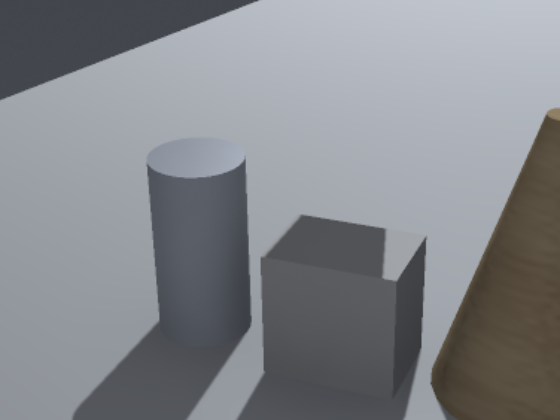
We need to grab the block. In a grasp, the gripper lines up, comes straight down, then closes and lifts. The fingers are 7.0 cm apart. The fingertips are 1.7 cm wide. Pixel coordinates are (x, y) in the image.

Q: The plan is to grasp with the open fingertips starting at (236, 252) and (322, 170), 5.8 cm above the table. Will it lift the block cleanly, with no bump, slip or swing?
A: No
